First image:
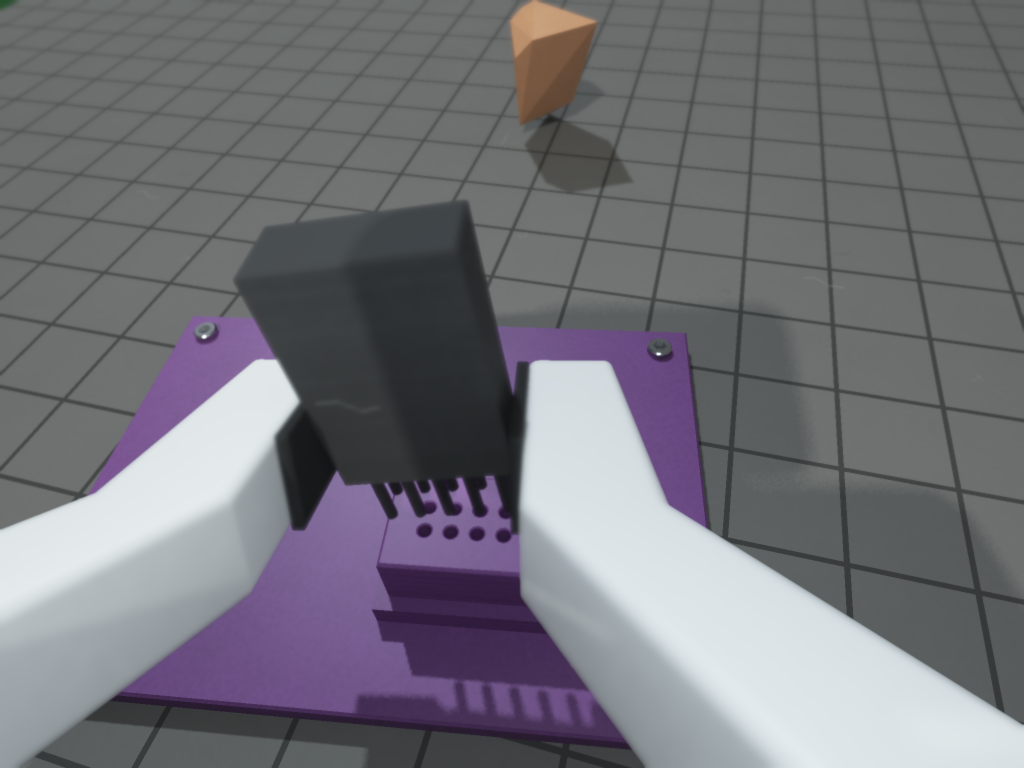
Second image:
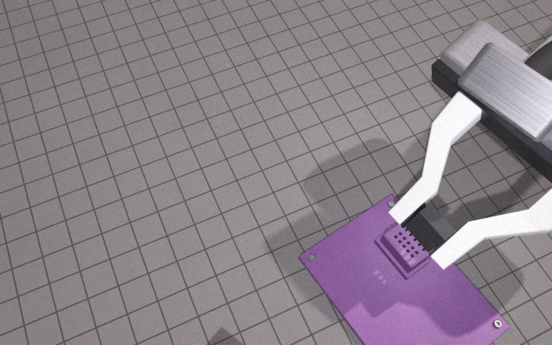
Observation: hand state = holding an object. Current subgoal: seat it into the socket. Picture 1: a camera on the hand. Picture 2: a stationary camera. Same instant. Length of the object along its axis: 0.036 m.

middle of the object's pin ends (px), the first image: (451, 499)
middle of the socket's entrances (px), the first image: (478, 521)
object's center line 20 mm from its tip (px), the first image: (405, 376)
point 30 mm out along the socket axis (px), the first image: (454, 367)
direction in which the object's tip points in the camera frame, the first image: [0.17, 0.71, 0.68]
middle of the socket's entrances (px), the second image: (406, 244)
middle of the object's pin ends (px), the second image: (416, 238)
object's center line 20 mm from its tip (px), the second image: (428, 229)
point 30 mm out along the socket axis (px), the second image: (420, 223)
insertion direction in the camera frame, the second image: [-0.02, 0.49, 0.87]
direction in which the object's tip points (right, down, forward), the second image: [-0.03, 0.35, 0.94]
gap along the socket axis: 10.0 mm
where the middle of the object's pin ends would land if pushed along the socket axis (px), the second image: (412, 244)
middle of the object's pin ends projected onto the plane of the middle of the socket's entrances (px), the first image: (460, 539)
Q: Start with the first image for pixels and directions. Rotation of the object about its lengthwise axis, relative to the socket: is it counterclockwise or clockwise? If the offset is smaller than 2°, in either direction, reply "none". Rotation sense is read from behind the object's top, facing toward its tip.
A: counterclockwise
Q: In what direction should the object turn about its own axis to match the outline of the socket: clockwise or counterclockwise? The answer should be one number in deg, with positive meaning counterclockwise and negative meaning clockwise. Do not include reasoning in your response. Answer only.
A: -3
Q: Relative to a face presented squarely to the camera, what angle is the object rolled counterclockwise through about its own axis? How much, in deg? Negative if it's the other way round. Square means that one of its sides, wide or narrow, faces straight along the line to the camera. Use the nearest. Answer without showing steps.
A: -23
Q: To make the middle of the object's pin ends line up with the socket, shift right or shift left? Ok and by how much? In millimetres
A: 2.8 mm right
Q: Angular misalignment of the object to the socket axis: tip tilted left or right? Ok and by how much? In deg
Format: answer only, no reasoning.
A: 6° right
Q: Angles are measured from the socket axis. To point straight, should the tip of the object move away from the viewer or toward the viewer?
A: away
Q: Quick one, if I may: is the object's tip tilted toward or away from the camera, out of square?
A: Toward
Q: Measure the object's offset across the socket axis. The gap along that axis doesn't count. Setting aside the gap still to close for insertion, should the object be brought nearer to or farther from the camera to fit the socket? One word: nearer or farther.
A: farther
